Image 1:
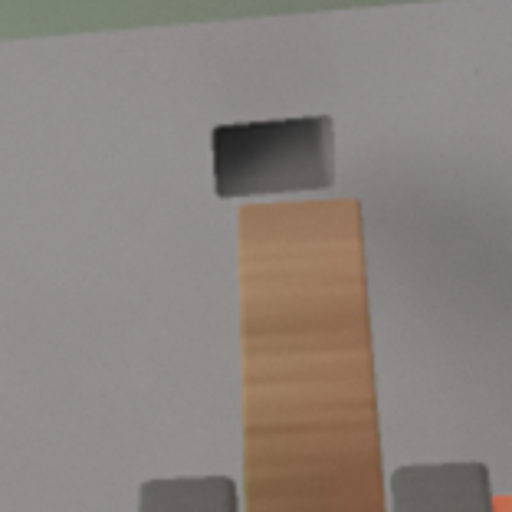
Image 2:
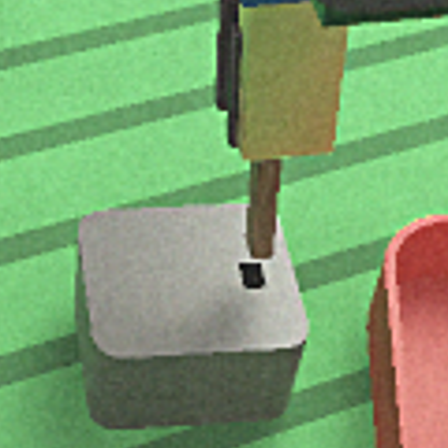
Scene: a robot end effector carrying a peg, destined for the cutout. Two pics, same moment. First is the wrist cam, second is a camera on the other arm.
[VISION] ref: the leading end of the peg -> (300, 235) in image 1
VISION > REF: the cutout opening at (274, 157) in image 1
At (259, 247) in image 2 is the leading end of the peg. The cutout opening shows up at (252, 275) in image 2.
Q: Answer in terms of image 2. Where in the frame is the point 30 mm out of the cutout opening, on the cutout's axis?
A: (269, 192)

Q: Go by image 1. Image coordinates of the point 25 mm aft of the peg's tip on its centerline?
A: (312, 468)

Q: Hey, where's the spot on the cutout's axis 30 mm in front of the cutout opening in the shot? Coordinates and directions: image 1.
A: (325, 389)

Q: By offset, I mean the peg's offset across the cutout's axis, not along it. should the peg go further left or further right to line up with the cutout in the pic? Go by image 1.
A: further left

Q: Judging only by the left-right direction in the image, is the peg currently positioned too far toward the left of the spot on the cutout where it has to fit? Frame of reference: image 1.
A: No

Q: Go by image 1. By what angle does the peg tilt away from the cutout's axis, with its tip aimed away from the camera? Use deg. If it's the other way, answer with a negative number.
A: -3

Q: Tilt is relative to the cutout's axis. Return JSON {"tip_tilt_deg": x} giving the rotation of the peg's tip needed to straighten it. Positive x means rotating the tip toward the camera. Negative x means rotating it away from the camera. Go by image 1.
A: {"tip_tilt_deg": -3}

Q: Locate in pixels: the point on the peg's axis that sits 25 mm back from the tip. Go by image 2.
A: (265, 170)

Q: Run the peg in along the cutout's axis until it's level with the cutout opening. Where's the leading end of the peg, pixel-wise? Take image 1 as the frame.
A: (282, 156)

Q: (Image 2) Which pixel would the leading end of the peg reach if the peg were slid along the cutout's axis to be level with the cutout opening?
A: (253, 277)

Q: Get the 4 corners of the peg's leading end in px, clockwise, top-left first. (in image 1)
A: (236, 204), (360, 197), (362, 265), (241, 272)
